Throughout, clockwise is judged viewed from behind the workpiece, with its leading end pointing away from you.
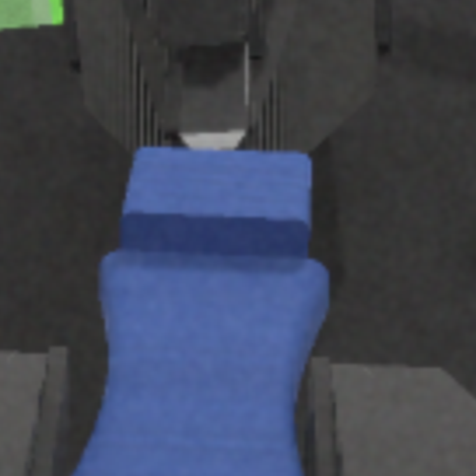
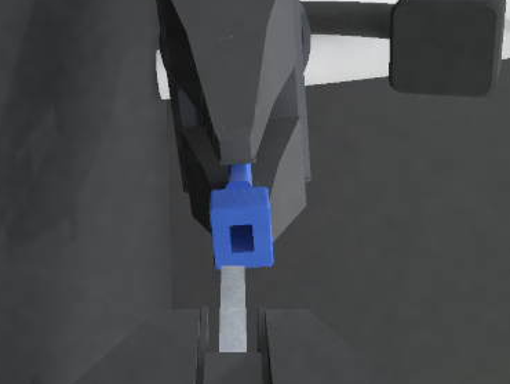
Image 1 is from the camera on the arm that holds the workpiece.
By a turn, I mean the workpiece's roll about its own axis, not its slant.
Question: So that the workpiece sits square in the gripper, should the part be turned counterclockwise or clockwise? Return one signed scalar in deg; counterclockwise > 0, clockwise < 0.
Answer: -1
